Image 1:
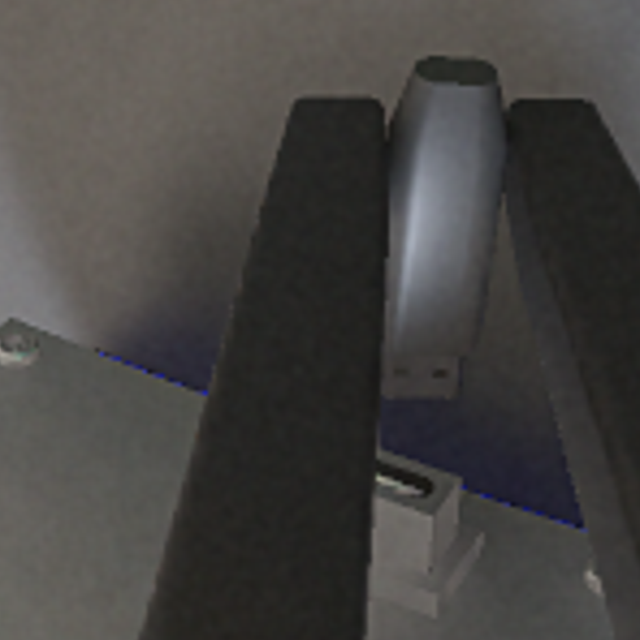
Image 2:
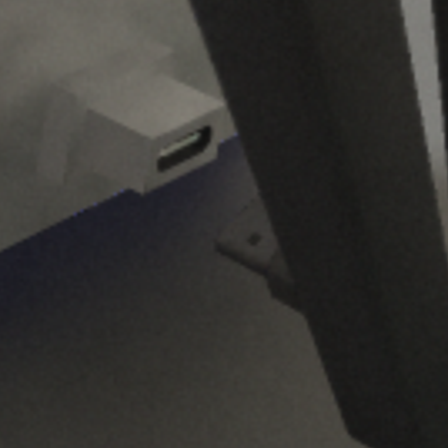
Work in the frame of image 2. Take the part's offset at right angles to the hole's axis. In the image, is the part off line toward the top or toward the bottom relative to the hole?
Toward the bottom
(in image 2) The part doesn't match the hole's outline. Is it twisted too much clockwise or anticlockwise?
anticlockwise
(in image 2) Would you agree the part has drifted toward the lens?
No
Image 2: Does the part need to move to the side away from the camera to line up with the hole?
No
